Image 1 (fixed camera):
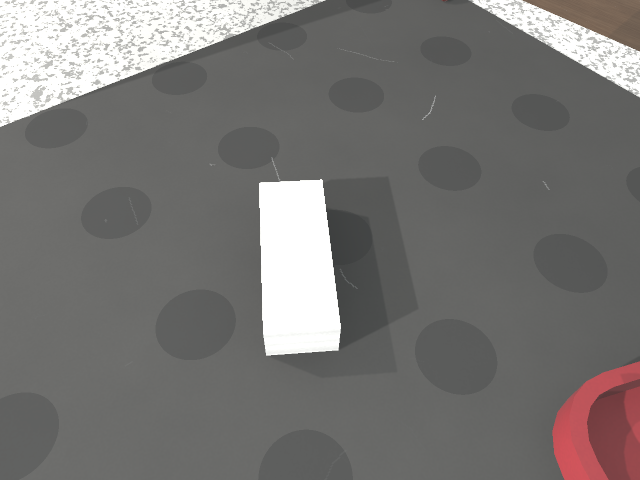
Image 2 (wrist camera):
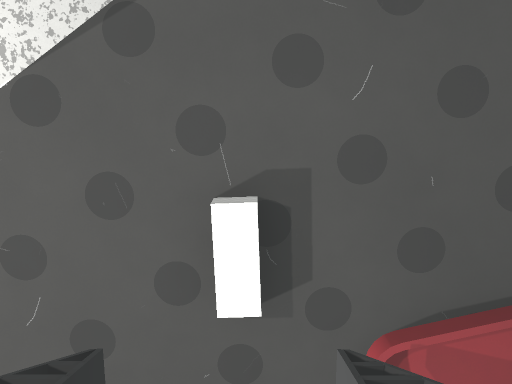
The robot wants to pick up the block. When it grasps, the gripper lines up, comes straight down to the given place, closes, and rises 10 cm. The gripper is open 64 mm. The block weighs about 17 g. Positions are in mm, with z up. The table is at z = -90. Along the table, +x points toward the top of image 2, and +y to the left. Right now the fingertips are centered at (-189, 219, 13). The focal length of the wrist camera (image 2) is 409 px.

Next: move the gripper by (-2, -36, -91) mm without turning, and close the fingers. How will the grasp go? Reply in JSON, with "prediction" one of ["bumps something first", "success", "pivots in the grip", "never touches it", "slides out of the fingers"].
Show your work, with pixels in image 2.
Open fingertips: (244, 259) and (373, 259)
Their height above the table: 11 mm
Way in: a finger hits the block at (244, 271).
Answer: {"prediction": "bumps something first"}

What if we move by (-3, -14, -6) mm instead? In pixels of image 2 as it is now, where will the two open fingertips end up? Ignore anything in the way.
(160, 362) and (379, 363)

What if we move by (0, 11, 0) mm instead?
(63, 366) and (296, 366)
